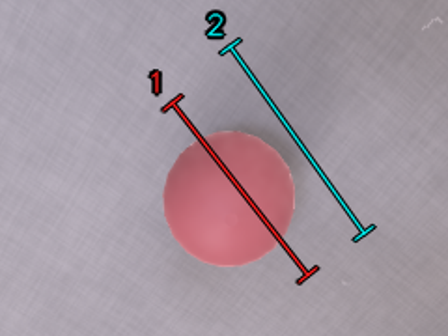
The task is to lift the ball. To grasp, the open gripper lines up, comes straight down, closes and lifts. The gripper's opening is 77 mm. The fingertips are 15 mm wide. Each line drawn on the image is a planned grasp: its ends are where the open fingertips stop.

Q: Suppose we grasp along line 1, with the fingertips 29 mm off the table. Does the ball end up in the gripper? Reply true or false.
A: true
